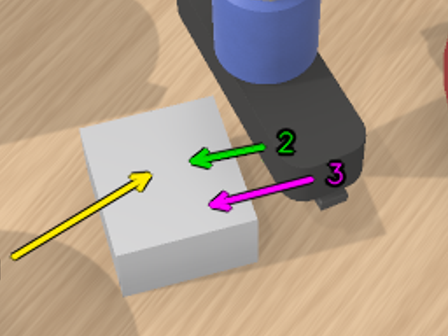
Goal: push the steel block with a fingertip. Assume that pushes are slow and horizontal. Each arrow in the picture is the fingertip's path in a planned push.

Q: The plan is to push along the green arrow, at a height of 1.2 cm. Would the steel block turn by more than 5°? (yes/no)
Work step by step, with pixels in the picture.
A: The push goes from [262, 147] to [193, 161].
In the picture, it goes mostly left.
The center of mass is at [168, 195]. Projected to the push's height, it's at [169, 203].
The push's line passes above the center of mass.
Pushing left, above the center of mass, turns it counterclockwise.
Answer: yes
